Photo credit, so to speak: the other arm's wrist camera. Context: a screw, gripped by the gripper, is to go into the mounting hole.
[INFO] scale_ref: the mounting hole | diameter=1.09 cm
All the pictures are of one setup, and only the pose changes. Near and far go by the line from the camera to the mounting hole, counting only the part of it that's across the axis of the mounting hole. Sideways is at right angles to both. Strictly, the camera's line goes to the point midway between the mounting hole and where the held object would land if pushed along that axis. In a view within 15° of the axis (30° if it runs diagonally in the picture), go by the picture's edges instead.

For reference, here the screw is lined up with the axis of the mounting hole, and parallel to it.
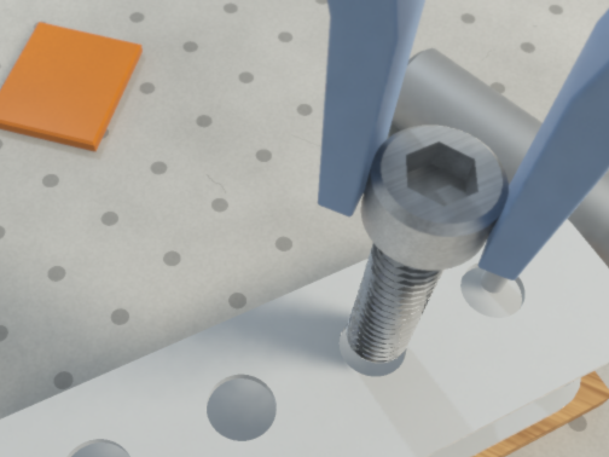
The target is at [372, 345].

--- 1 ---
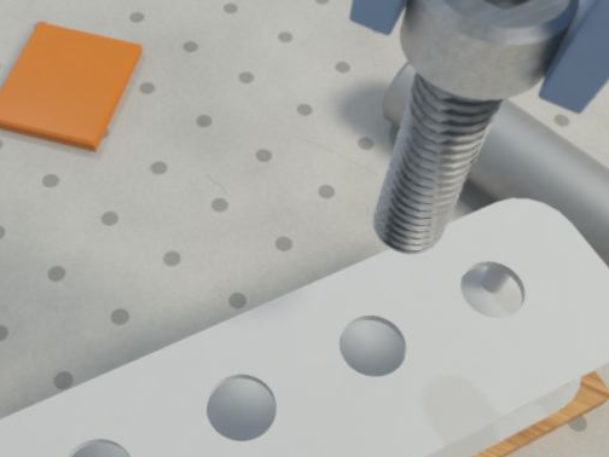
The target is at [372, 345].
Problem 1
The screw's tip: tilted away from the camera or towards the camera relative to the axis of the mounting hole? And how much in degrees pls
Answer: 0 deg
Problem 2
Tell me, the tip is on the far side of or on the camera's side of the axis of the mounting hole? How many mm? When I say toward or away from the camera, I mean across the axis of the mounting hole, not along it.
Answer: 7.3 mm to the far side
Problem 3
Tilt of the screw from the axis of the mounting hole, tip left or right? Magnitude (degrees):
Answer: 0 deg
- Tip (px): [407, 226]
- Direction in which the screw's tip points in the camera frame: [-0.03, 0.48, 0.88]

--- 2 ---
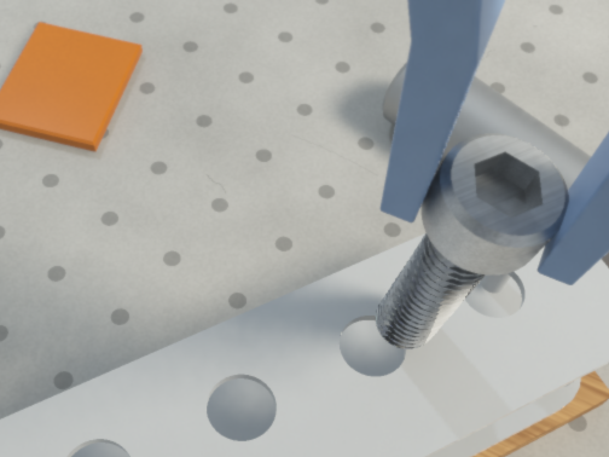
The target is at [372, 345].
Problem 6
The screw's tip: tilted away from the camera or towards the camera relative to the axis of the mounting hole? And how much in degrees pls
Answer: 2 deg away
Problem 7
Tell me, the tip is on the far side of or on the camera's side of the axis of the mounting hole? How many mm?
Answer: 5.7 mm to the far side
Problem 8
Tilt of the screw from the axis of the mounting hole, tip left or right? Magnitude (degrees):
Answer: 6 deg left
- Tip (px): [403, 322]
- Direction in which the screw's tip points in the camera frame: [-0.11, 0.42, 0.90]

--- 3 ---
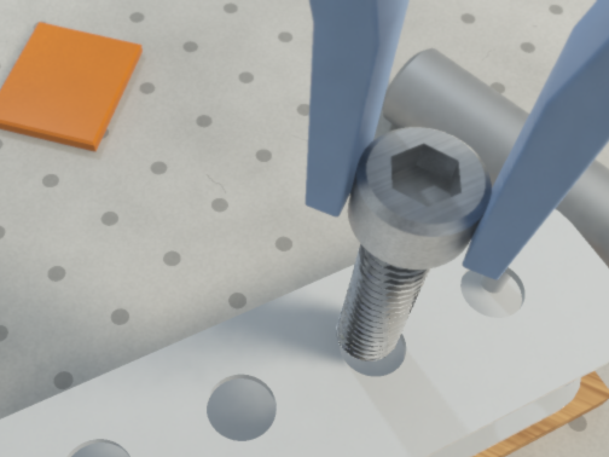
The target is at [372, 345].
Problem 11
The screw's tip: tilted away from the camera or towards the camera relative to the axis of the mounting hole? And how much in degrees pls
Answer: 0 deg
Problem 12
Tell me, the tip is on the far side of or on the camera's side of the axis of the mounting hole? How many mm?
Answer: 0.4 mm to the far side
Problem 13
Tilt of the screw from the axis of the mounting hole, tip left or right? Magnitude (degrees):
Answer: 0 deg
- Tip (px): [366, 334]
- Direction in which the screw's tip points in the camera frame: [-0.03, 0.48, 0.88]

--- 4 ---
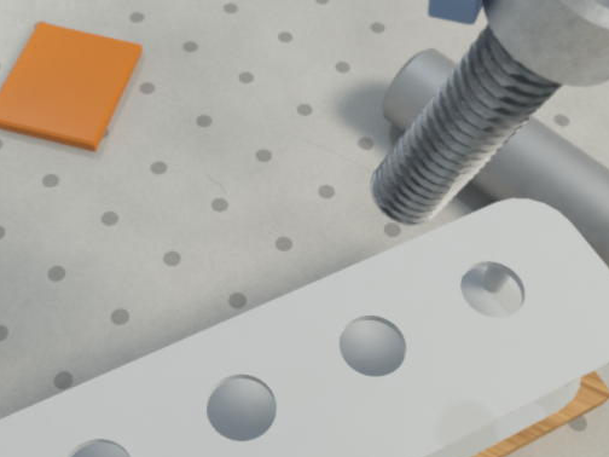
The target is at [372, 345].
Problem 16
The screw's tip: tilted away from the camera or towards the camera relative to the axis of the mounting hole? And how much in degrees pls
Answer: 0 deg
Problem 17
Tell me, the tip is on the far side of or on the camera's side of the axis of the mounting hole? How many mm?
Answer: 7.4 mm to the far side
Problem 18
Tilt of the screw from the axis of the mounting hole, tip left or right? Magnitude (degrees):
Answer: 14 deg left
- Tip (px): [403, 194]
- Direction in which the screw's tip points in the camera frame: [-0.25, 0.38, 0.89]

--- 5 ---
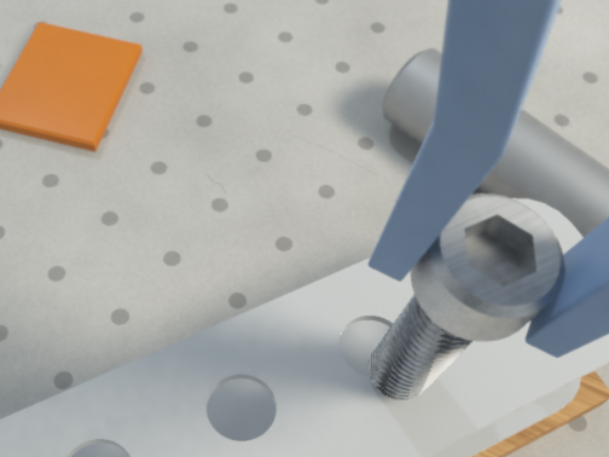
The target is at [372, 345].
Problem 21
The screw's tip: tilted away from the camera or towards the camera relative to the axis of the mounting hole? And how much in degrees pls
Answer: 2 deg away
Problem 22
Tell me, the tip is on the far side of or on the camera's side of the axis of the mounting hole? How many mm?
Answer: 2.7 mm to the camera's side
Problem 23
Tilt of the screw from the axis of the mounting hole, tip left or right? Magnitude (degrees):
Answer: 5 deg left
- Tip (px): [397, 371]
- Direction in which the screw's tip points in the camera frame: [-0.10, 0.41, 0.91]

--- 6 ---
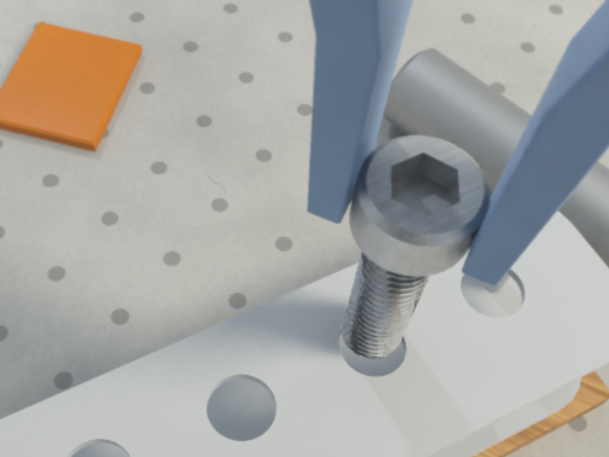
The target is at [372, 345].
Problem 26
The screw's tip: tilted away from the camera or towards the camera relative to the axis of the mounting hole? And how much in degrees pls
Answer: 2 deg away
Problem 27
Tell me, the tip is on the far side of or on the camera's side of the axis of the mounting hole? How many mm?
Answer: 1.9 mm to the far side
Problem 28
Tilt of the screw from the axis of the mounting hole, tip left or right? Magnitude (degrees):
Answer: 0 deg
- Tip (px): [370, 332]
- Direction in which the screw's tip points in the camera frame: [-0.01, 0.45, 0.89]

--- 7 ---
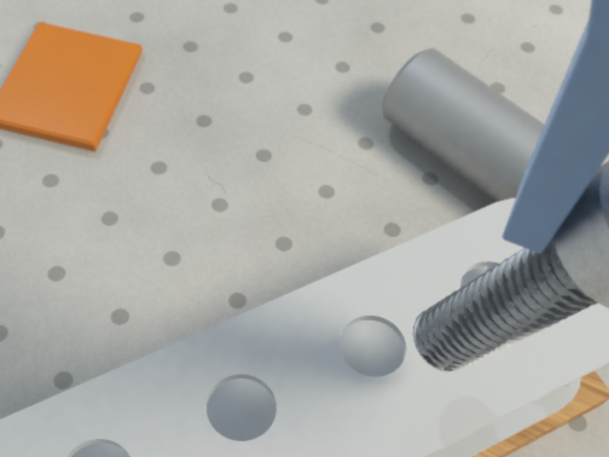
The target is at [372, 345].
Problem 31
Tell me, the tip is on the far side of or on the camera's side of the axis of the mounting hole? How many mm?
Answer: 0.3 mm to the camera's side
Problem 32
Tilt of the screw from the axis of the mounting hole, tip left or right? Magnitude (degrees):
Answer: 19 deg left
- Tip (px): [440, 340]
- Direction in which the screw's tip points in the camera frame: [-0.33, 0.36, 0.87]
